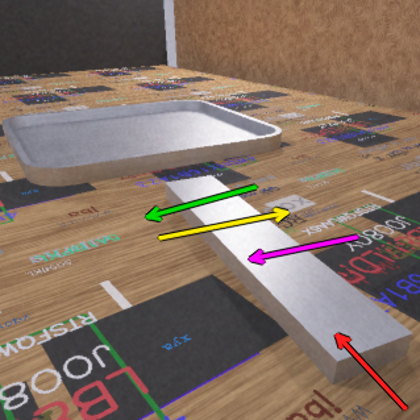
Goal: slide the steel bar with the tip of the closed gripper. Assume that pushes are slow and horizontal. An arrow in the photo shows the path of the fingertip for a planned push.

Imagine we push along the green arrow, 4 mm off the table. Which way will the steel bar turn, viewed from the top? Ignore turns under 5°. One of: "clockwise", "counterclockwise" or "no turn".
counterclockwise
